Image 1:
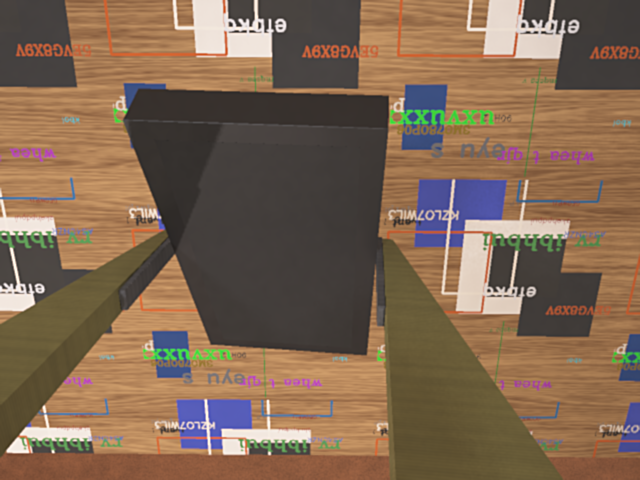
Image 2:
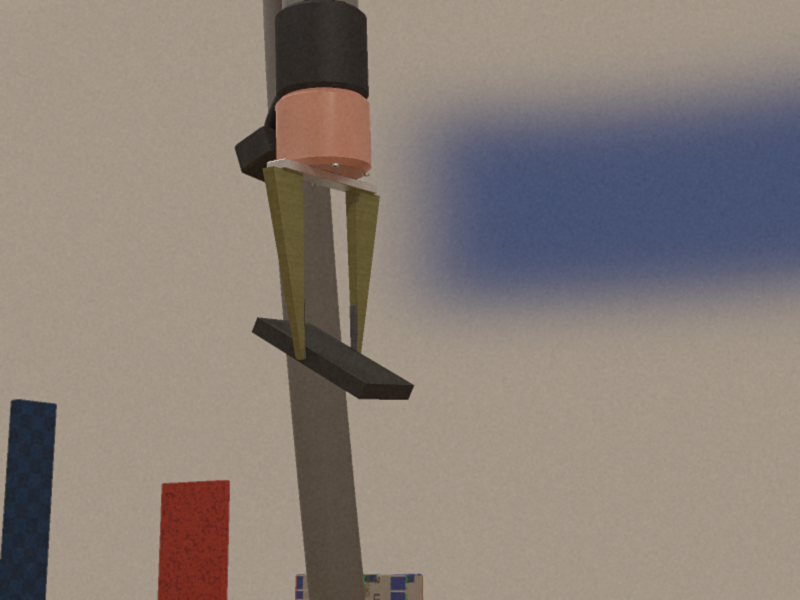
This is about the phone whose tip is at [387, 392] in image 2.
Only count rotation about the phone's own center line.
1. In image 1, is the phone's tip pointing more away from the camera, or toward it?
away

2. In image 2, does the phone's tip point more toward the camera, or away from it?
toward

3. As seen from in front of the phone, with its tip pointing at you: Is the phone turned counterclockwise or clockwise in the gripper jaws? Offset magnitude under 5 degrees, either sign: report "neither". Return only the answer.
neither
